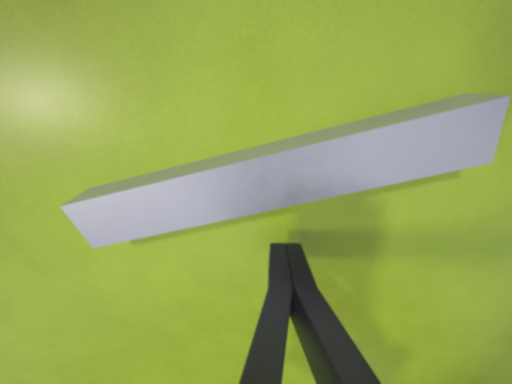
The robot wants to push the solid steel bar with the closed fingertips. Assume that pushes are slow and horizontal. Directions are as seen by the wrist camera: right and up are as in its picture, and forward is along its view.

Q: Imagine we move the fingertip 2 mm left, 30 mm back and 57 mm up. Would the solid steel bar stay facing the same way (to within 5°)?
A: No.

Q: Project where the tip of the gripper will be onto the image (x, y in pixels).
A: (289, 124)

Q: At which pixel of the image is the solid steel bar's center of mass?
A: (263, 177)

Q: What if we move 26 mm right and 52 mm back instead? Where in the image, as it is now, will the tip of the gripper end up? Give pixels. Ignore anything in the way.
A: (411, 319)

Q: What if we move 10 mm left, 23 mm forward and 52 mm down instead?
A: (263, 329)

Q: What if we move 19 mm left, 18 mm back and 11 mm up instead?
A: (243, 243)

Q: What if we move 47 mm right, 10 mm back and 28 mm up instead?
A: (391, 201)
